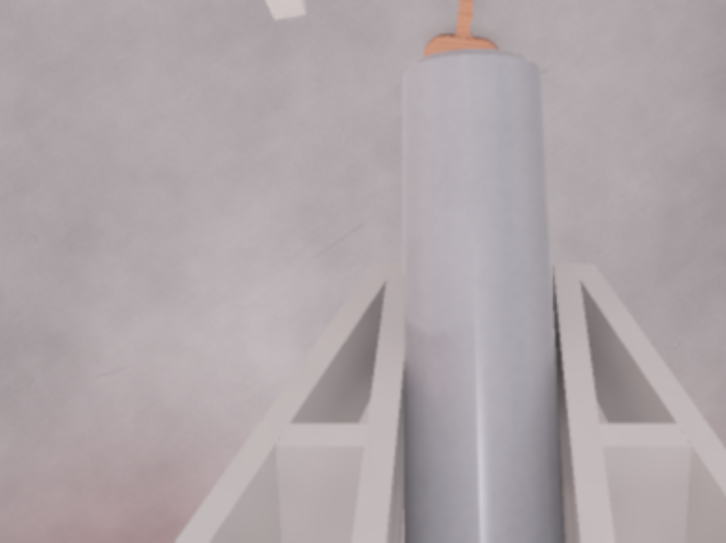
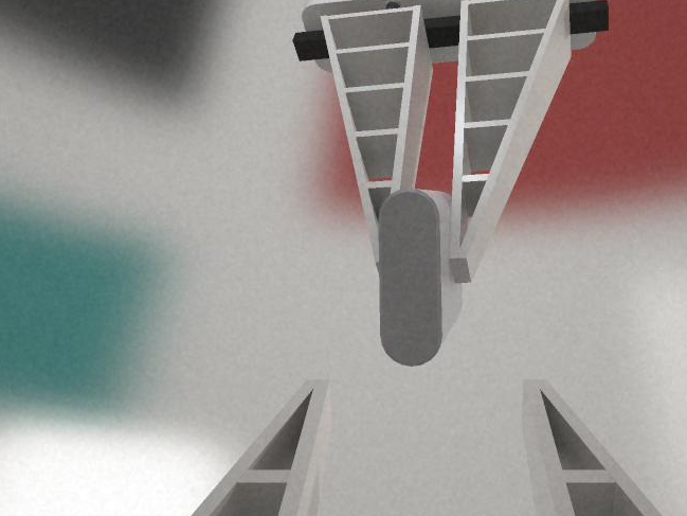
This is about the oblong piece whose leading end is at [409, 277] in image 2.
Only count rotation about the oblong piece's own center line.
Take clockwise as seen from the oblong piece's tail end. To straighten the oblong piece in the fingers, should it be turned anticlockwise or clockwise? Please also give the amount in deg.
clockwise, 2 degrees

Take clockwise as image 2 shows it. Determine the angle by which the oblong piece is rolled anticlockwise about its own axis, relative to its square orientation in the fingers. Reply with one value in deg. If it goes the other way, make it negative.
-2

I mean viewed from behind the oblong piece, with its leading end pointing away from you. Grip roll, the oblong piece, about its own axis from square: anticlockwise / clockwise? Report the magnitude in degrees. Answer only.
anticlockwise, 2 degrees
